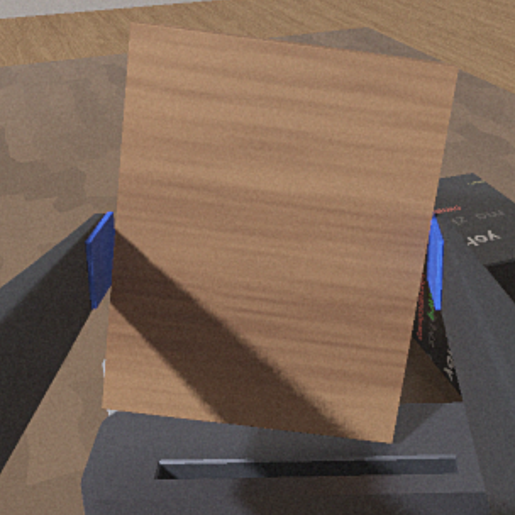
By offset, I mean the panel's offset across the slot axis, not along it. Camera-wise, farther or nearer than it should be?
Farther
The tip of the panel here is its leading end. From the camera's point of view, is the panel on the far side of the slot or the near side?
The far side
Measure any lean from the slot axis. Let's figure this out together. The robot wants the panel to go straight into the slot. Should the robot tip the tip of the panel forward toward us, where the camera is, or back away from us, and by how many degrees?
Back away from us, 6 degrees.
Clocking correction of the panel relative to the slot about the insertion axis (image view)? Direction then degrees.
CCW 2 deg
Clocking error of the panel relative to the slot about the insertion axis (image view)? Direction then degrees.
CW 2 deg
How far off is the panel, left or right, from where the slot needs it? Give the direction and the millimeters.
14 mm left
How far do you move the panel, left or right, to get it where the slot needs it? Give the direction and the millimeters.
14 mm right
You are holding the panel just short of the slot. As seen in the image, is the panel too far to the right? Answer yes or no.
No
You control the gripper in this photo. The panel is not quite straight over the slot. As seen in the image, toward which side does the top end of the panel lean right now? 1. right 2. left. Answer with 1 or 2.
1
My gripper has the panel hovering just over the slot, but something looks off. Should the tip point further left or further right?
Further right.
